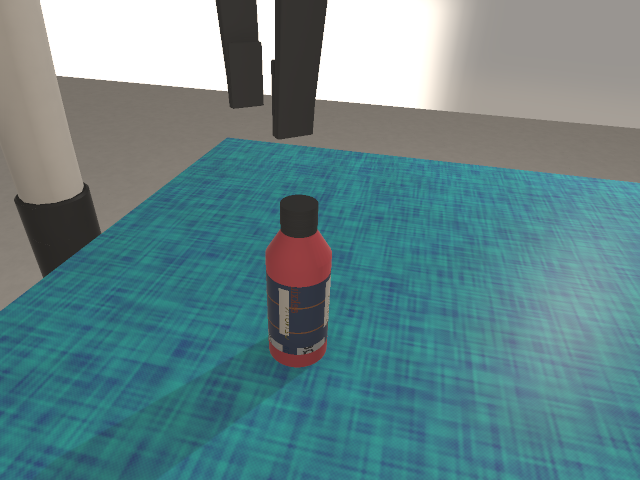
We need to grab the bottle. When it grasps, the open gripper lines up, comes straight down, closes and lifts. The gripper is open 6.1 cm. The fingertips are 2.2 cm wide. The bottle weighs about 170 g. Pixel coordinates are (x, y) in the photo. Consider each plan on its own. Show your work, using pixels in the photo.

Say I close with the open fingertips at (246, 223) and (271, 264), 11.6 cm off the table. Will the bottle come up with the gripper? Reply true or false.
Way in: clear.
Between the pads: nothing. They close 0.5 cm to the side of it.
Answer: false

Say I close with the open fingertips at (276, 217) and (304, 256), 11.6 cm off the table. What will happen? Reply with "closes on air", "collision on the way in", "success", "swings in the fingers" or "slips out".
Way in: clear.
The fingers overlap it by 2.6 cm from their tips.
Width at the pads: 3.0 cm
Once gripped, the pads press on it about 30° from head-on.
Weight: about 170 g
Center of mass: (298, 292), 0.6 cm horizontally from the middle of where it's gripped
The pads can hold that.
Answer: success

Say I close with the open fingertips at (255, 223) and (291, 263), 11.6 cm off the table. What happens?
Way in: clear.
The fingers overlap it by 2.6 cm from their tips.
They meet a corner or a slope.
That's too steep for friction to hold.
Answer: It slips out as the fingers close.

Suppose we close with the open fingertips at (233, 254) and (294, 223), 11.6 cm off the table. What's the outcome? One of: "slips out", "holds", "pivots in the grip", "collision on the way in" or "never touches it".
Way in: a finger hits the bottle at (306, 196).
Answer: collision on the way in

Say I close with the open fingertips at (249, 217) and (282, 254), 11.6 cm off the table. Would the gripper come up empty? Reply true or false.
Way in: clear.
The fingers overlap it by 2.7 cm from their tips.
They only catch its edge, so the first finger pushes it aside.
Answer: true

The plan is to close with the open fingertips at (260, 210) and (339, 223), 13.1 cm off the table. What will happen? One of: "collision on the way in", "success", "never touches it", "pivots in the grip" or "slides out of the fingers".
Way in: clear.
The fingers overlap it by 1.1 cm from their tips.
Width at the pads: 2.7 cm
Once gripped, the pads press on it head-on.
Weight: about 170 g
Center of mass: (298, 292), 0.1 cm horizontally from the middle of where it's gripped
The pads can hold that.
Answer: success

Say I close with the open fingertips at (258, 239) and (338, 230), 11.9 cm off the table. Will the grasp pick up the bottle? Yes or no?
Way in: clear.
The fingers overlap it by 2.3 cm from their tips.
Width at the pads: 2.7 cm
Once gripped, the pads press on it head-on.
Weight: about 170 g
Center of mass: (298, 292), 0.5 cm horizontally from the middle of where it's gripped
The pads can hold that.
Answer: Yes

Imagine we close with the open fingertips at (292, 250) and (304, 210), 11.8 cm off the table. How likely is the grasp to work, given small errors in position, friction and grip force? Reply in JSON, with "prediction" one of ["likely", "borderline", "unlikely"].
Way in: clear.
The fingers overlap it by 2.4 cm from their tips.
Width at the pads: 2.9 cm
Once gripped, the pads press on it about 15° from head-on.
Weight: about 170 g
Center of mass: (298, 292), 0.1 cm horizontally from the middle of where it's gripped
The pads can hold that.
Answer: {"prediction": "likely"}
